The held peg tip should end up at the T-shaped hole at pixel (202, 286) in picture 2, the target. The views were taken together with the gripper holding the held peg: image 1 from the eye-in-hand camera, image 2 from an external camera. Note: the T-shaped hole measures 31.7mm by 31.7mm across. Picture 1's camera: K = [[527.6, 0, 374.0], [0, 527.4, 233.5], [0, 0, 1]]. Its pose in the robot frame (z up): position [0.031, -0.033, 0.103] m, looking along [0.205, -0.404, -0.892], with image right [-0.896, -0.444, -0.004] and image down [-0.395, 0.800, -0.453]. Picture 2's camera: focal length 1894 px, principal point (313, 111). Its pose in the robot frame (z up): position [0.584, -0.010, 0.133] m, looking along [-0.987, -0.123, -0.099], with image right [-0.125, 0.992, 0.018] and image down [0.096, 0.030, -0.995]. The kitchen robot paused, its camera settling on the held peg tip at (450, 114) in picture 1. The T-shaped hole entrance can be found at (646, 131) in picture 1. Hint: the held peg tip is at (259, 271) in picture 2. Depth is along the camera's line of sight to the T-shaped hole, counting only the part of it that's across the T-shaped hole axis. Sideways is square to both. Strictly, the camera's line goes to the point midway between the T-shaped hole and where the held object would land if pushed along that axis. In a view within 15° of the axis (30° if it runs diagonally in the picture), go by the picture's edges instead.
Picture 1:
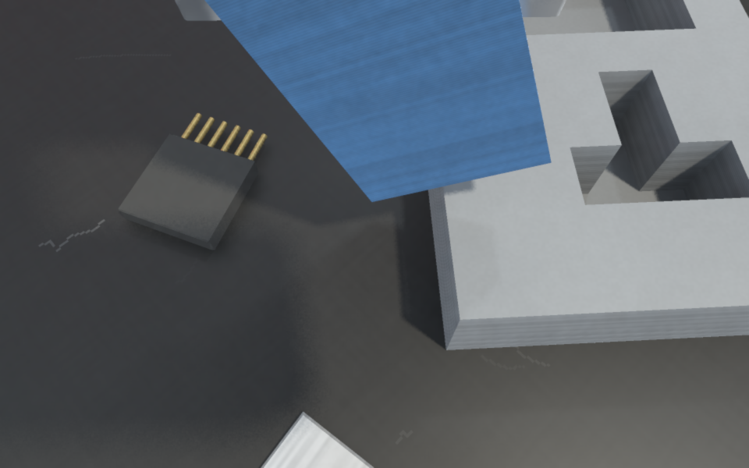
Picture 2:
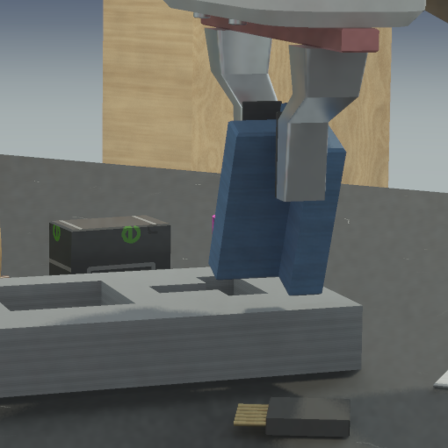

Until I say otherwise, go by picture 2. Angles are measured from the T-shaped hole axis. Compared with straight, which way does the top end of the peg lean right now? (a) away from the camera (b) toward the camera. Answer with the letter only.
b
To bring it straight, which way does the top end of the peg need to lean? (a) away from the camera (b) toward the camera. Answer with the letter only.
a
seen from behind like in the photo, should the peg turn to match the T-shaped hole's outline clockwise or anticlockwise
anticlockwise
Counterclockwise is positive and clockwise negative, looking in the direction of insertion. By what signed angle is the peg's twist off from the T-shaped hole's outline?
-2°
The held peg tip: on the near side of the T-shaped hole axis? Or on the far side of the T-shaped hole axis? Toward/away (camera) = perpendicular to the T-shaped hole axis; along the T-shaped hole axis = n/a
near side
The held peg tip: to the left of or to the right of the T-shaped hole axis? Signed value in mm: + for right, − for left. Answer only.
+17
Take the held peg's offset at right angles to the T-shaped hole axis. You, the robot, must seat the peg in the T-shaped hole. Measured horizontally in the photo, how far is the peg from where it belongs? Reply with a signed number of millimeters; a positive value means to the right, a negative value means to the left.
+17 mm
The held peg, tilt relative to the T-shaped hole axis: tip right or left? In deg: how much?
6° left
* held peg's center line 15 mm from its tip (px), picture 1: (424, 53)
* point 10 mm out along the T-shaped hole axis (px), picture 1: (672, 96)
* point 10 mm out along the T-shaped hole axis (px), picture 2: (203, 255)
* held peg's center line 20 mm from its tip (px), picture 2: (268, 212)
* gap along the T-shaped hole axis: 12 mm
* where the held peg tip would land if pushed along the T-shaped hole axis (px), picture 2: (258, 311)
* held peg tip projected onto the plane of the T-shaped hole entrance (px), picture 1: (443, 155)
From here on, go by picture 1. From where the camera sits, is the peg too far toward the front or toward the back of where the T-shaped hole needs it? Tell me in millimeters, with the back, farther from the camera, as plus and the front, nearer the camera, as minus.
-24 mm
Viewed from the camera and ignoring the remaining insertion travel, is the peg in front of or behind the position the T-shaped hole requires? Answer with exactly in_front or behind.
in_front
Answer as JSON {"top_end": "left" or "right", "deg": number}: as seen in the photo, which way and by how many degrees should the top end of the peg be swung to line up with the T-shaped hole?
{"top_end": "right", "deg": 19}
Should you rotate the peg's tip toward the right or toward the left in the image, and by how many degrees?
Toward the left, 19°
